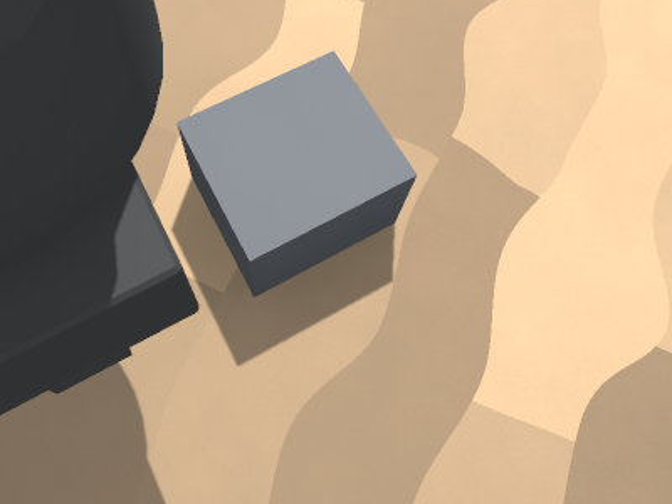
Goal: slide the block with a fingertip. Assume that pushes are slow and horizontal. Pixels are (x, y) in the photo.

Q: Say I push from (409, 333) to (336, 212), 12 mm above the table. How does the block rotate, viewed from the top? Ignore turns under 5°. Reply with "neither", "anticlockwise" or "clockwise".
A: anticlockwise
